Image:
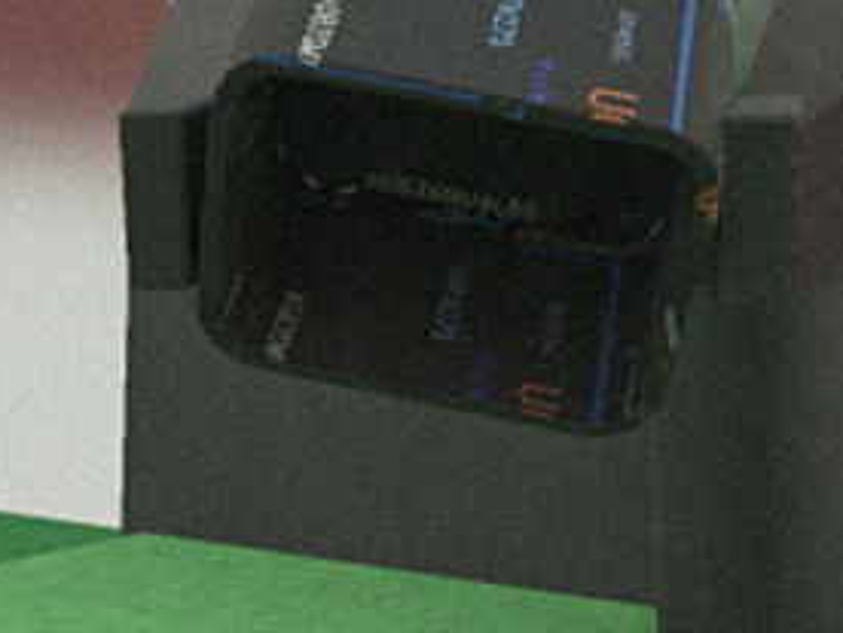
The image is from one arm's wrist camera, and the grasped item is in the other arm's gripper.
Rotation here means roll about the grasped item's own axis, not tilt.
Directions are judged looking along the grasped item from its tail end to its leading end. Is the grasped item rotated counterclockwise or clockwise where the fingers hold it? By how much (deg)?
14° counterclockwise
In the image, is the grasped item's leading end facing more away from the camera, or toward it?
toward
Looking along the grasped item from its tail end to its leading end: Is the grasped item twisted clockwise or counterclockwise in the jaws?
counterclockwise
